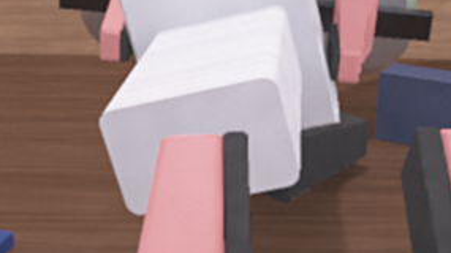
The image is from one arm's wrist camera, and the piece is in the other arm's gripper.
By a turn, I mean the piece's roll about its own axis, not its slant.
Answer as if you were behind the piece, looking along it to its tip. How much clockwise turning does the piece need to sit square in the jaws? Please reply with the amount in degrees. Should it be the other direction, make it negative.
-18
